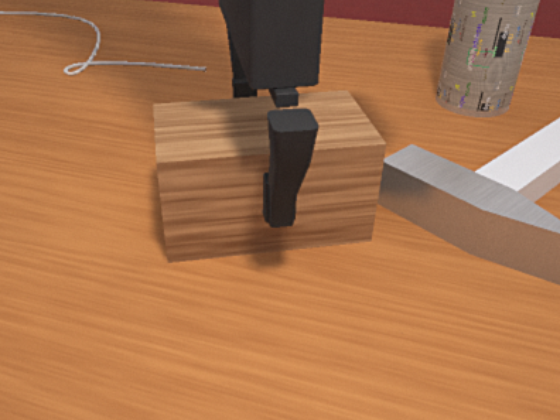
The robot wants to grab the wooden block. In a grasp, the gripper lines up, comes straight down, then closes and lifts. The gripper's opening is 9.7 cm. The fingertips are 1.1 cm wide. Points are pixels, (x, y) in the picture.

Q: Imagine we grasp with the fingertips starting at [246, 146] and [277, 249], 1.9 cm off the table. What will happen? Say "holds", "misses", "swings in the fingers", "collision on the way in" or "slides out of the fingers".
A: holds
